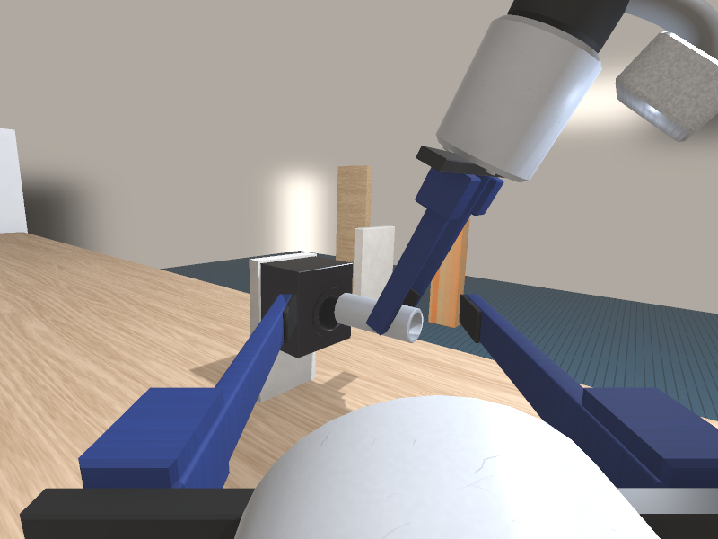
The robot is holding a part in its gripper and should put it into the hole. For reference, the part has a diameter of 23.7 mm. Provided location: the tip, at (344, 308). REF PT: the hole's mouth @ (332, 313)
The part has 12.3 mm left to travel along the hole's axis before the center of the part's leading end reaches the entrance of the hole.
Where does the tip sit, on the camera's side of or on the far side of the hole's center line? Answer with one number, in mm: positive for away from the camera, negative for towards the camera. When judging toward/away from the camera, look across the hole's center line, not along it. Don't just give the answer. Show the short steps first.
Tip at (344, 308), hole at (332, 313)
Gap along the axis ≈ 12.3 mm
Pushed straight in, it lands at (332, 304)
Its miss has a component of 2.0 px towards the camera
Scale that way ≈ 0.85 px/mm
Offset = 2.0 / 0.85 = 2.4 mm
Answer: -2.4

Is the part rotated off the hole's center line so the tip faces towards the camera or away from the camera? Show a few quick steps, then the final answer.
Tip at (344, 308)
50 mm back along its center line: (402, 322)
If it were straight, that would be at (399, 324)
The difference has a component of 3.7 px away from the camera
At about 0.78 px/mm, that's 3.7 / 0.78 = 4.7 mm
Its rear end leans asin(4.7 / 50) = 5° that way, so its tip points towards the camera
Answer: towards

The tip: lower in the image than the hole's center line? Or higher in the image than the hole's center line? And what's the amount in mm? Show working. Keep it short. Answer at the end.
Tip at (344, 308), hole at (332, 313)
Gap along the axis ≈ 12.3 mm
Pushed straight in, it lands at (332, 304)
Its miss has a component of 7.9 px up in the image
Scale that way ≈ 1.3 px/mm
Offset = 7.9 / 1.3 = 6.1 mm
Answer: higher, 6.1 mm

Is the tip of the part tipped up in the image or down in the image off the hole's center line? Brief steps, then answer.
Tip at (344, 308)
50 mm back along its center line: (402, 322)
If it were straight, that would be at (399, 324)
The difference has a component of 2.4 px up in the image
At about 1.49 px/mm, that's 2.4 / 1.49 = 1.6 mm
Its rear end leans asin(1.6 / 50) = 2° that way, so its tip points down in the image
Answer: down
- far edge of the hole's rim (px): (342, 316)
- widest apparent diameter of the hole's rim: 35 px
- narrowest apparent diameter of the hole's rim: 23 px
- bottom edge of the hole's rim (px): (327, 330)
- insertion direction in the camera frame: [-0.75, -0.14, 0.64]
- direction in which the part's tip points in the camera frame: [-0.82, -0.14, 0.56]
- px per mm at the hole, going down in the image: 1.3
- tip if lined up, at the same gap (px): (343, 316)
